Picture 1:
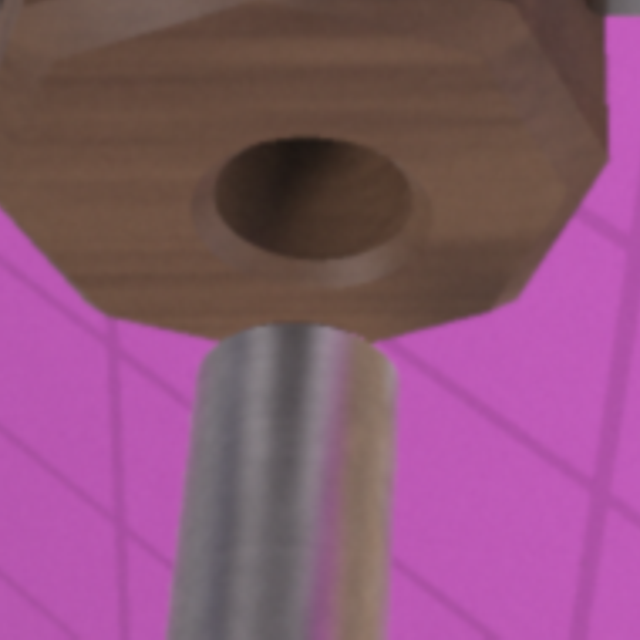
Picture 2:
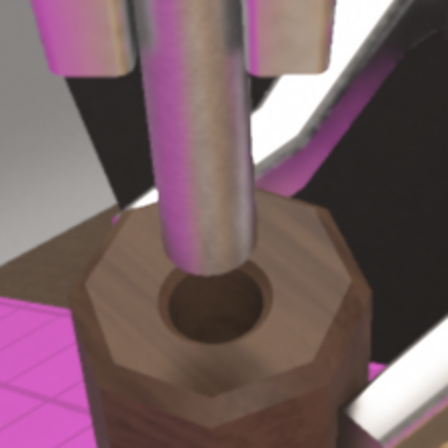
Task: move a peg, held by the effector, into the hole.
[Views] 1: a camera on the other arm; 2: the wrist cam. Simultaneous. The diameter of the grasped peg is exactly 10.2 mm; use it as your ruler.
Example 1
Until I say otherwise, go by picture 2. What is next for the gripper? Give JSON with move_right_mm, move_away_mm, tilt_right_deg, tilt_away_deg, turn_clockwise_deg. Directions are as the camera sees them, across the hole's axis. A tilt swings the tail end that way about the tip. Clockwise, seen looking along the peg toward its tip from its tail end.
{"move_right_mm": 0.0, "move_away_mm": 0.0, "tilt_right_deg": 0, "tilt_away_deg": 0, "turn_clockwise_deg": 0}
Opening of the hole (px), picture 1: [312, 215]
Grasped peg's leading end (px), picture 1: [299, 374]
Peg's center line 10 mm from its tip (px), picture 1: [284, 554]
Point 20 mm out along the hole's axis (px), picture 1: [284, 553]
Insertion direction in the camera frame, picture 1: [-0.02, -0.68, 0.74]
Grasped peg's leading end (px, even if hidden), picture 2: [210, 240]
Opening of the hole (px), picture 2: [215, 298]
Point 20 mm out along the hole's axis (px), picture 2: [205, 178]
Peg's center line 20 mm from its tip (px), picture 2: [199, 110]
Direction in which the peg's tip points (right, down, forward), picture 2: [-0.02, 0.75, 0.66]
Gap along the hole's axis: 10.0 mm
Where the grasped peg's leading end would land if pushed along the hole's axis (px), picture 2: [215, 298]
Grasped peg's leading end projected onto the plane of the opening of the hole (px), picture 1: [312, 215]
